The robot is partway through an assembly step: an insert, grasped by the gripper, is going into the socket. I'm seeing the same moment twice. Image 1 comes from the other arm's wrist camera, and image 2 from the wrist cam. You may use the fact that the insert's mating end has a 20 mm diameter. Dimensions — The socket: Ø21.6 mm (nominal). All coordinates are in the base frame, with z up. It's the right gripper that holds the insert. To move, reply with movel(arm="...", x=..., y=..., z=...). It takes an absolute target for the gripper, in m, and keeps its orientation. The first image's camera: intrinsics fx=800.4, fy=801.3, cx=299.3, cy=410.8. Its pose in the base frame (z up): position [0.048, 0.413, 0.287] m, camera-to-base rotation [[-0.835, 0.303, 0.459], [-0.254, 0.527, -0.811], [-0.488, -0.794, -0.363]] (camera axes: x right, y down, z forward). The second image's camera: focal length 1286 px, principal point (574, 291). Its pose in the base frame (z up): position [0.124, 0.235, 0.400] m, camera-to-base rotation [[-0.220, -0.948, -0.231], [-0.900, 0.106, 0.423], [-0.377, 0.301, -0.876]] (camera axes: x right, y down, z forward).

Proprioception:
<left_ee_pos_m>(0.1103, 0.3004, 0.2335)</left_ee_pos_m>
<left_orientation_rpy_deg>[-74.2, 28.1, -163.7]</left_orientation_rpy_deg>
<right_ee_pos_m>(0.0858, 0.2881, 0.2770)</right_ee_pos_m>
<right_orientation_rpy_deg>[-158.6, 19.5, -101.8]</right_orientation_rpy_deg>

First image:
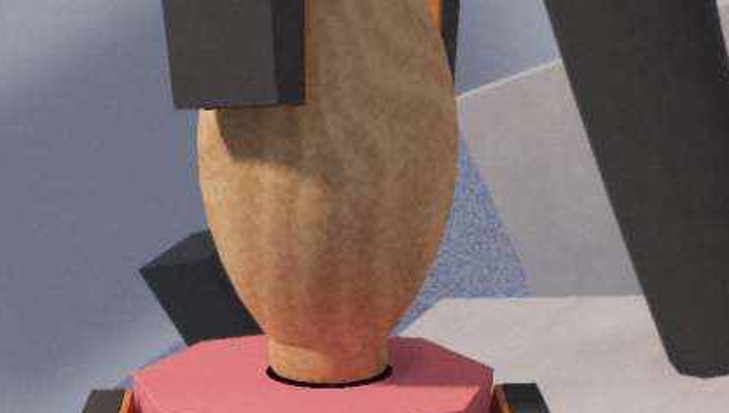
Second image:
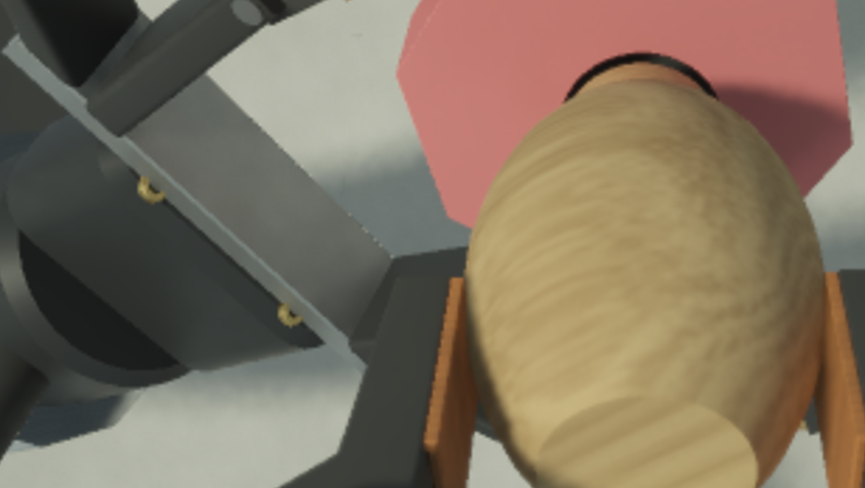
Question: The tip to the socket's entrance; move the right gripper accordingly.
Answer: movel(arm="right", x=0.0860, y=0.2882, z=0.2765)
